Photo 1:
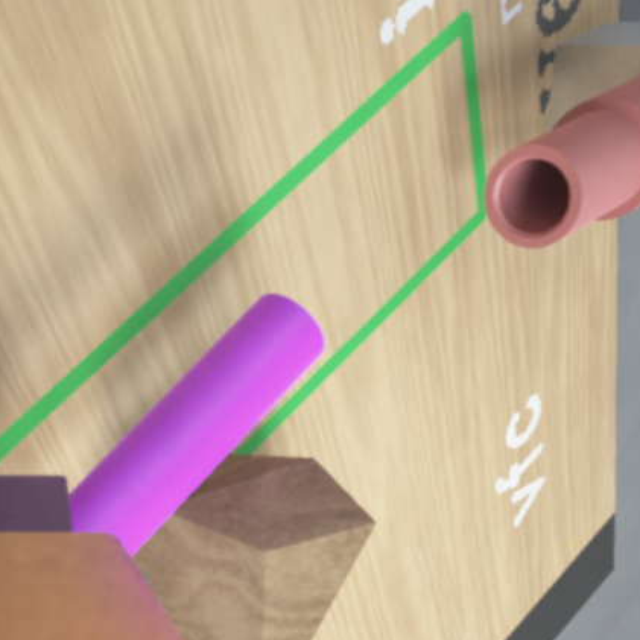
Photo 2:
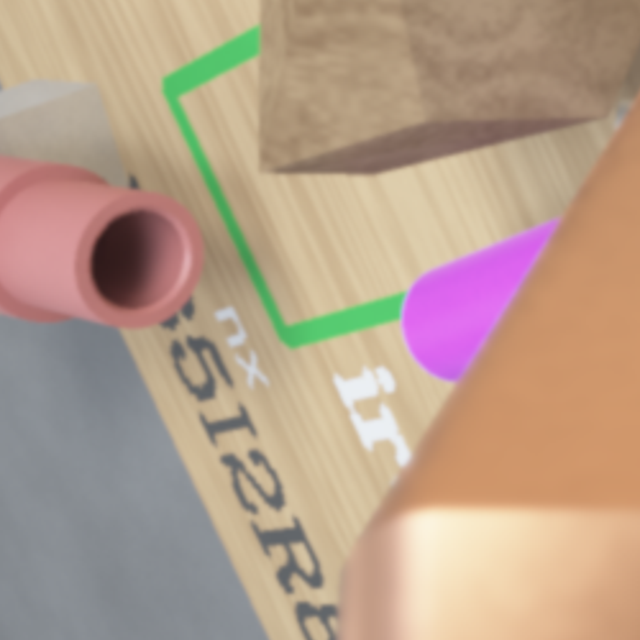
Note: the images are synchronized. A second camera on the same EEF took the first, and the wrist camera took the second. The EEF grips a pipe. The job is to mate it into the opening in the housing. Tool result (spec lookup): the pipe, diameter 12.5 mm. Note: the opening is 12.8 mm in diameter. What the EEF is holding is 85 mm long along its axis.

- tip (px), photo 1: [289, 327]
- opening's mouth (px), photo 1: [531, 197]
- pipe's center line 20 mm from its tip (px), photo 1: [201, 418]
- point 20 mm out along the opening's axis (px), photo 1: [461, 235]
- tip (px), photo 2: [454, 323]
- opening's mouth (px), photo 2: [141, 260]
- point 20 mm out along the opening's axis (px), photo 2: [229, 277]
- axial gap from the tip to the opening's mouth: 62.2 mm
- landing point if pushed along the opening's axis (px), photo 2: [141, 260]
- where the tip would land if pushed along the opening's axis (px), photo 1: [531, 197]
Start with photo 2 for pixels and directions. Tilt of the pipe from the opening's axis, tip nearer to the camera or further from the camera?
further
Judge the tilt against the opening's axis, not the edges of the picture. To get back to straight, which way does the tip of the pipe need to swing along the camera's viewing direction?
Toward the camera
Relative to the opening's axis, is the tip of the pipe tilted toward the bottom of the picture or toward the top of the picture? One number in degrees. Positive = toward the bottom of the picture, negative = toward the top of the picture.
16.6
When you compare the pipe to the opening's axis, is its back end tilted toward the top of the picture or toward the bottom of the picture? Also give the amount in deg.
16.6° up
